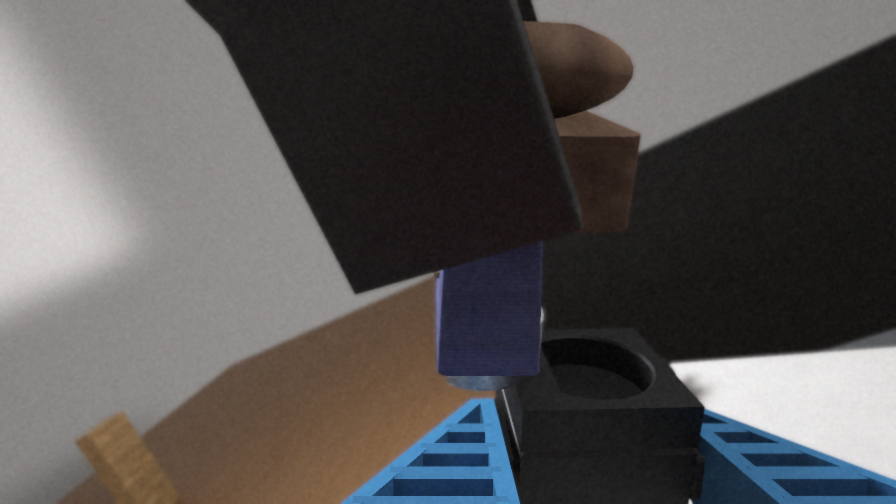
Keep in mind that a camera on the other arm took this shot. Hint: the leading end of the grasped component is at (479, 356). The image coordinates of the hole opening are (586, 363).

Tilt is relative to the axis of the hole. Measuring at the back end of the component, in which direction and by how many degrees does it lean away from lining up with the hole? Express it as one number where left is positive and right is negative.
-2°

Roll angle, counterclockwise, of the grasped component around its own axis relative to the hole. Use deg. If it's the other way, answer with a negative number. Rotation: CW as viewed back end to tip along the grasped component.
-1

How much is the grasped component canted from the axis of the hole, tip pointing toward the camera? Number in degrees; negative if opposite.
-5

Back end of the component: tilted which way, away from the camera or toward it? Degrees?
Toward the camera, 5°
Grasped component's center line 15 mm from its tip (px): (482, 277)
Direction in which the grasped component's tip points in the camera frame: [-0.02, 0.93, 0.37]
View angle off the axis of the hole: 62 degrees
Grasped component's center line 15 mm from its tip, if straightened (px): (481, 274)
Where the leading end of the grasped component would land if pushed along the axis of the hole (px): (479, 361)
